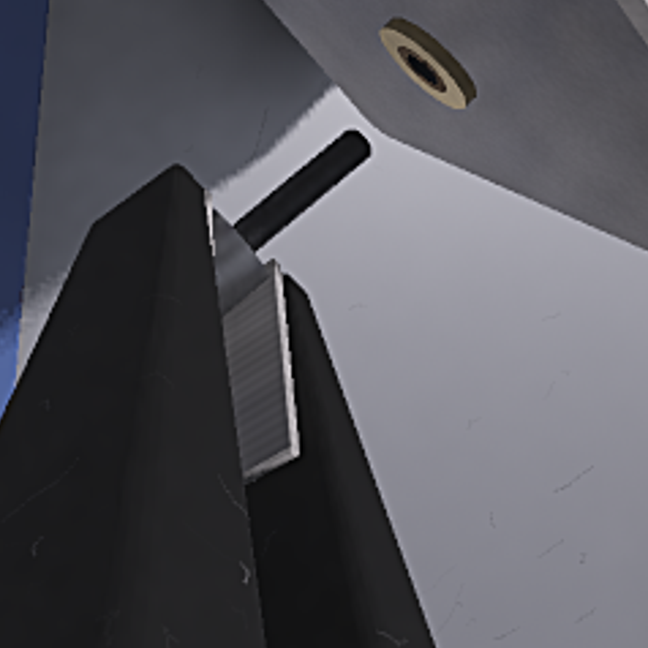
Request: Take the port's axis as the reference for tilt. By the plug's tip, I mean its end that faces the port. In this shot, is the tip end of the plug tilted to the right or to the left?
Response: It's tilted to the right.
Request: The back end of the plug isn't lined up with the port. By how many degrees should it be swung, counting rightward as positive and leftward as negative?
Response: +6°
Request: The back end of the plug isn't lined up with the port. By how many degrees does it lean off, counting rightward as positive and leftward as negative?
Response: -6°
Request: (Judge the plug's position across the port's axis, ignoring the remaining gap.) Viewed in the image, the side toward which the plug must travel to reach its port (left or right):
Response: Left
